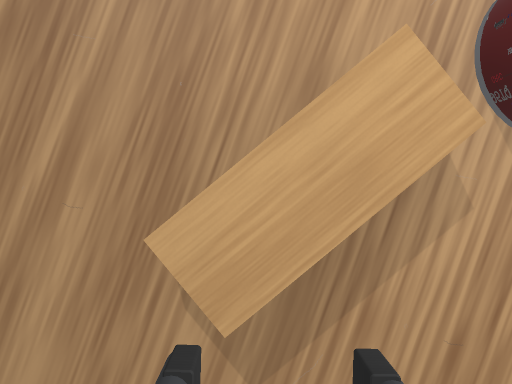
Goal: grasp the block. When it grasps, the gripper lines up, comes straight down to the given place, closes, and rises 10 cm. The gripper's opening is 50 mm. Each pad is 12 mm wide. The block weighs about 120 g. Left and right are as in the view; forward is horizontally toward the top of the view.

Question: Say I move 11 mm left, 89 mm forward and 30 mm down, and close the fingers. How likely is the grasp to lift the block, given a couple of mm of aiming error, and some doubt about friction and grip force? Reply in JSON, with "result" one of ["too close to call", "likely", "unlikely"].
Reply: {"result": "unlikely"}

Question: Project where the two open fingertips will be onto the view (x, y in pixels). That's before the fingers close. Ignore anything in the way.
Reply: (179, 109) and (307, 113)
